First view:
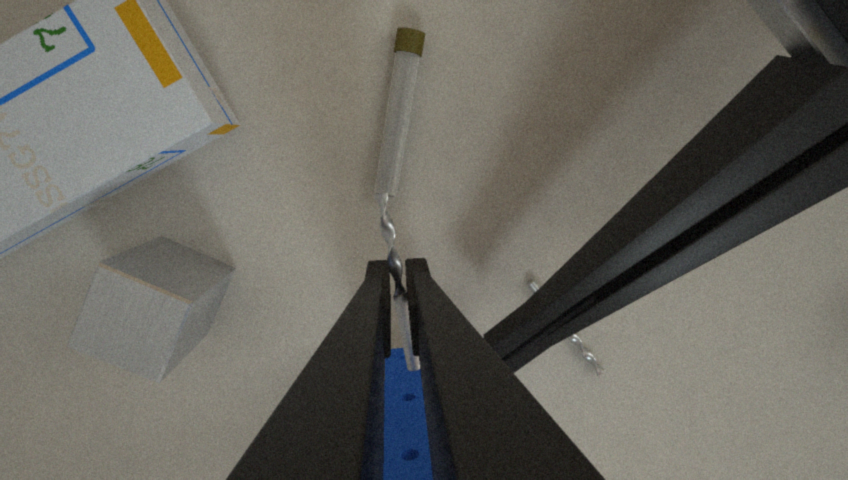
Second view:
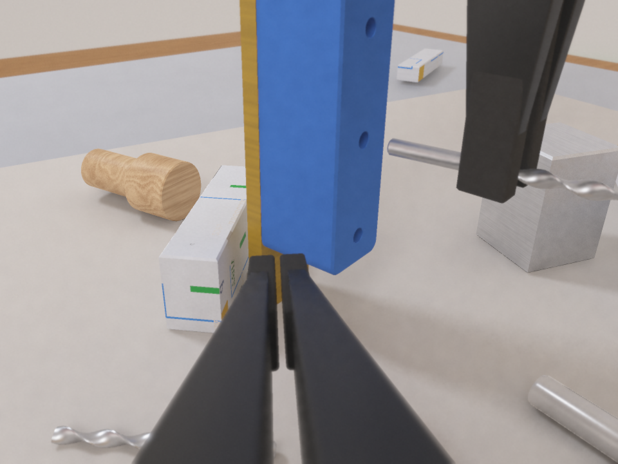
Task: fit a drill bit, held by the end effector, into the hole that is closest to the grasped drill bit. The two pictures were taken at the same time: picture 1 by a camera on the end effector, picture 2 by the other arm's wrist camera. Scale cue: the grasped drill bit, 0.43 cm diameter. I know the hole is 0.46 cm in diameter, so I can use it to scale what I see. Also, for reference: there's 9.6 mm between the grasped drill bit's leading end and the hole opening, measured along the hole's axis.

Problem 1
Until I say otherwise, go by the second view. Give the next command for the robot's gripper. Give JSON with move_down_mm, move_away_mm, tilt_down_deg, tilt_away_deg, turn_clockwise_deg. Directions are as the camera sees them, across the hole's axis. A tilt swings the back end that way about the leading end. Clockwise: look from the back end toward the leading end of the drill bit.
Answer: {"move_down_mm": 0.2, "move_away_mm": 3.2, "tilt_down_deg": 2, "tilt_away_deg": -5, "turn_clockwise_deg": 0}
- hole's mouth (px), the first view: (408, 396)
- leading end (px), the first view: (414, 368)
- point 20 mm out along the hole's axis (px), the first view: (402, 334)
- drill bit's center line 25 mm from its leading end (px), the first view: (399, 289)
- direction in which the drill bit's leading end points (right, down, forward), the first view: [0.17, 0.96, 0.20]
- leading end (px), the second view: (390, 146)
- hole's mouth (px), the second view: (364, 140)
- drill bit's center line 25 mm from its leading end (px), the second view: (489, 167)
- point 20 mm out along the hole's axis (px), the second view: (432, 158)
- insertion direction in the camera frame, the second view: [-0.79, -0.30, 0.54]
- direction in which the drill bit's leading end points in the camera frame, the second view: [-0.84, -0.26, 0.47]
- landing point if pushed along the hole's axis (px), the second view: (358, 138)
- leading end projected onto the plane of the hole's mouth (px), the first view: (417, 398)
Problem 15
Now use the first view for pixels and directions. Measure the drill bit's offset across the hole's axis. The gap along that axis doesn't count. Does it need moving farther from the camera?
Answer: Yes.
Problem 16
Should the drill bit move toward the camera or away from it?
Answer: away
